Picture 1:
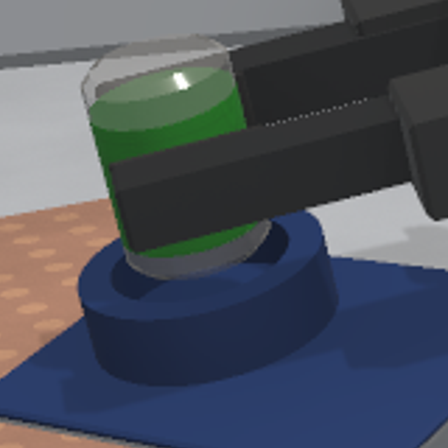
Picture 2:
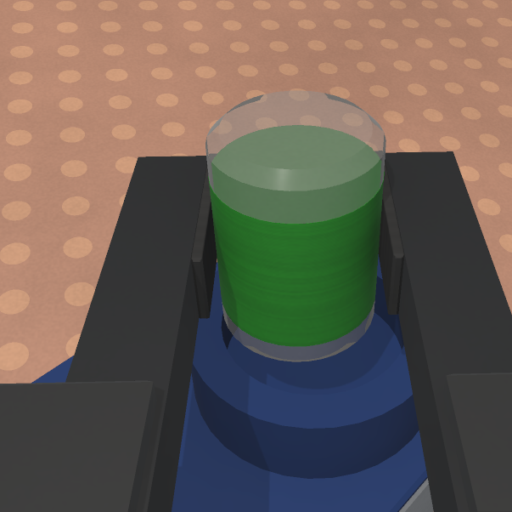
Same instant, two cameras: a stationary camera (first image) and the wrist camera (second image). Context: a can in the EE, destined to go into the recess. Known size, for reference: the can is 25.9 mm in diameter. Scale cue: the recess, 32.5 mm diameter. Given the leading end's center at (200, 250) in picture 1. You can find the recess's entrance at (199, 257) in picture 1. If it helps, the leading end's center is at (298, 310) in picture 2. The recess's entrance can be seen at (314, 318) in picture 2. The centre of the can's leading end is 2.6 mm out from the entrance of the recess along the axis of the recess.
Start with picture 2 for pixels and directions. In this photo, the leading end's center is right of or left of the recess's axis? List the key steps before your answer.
Leading end at (298, 310), recess at (314, 318)
Gap along the axis ≈ 2.6 mm
Pushed straight in, it lands at (299, 321)
Its miss has a component of 15.2 px left
Scale that way ≈ 5.71 px/mm
Offset = 15.2 / 5.71 = 2.7 mm
Answer: Left
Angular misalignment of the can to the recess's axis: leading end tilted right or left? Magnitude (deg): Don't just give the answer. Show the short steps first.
Leading end at (298, 310)
30 mm back along its center line: (296, 166)
If it were straight, that would be at (296, 166)
The difference has a component of 0.0 px left
At about 6.77 px/mm, that's 0.0 / 6.77 = 0.0 mm
Its rear end leans asin(0.0 / 30) = 0° that way
Answer: 0°
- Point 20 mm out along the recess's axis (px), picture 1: (173, 156)
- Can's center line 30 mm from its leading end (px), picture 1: (160, 95)
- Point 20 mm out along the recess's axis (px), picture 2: (314, 229)
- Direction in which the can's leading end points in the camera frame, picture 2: [0.01, 0.81, 0.58]
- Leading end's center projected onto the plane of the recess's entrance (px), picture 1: (204, 263)
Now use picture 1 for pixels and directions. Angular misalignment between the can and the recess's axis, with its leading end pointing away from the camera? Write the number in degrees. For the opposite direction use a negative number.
0
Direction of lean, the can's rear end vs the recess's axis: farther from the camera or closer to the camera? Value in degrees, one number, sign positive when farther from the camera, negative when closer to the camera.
0
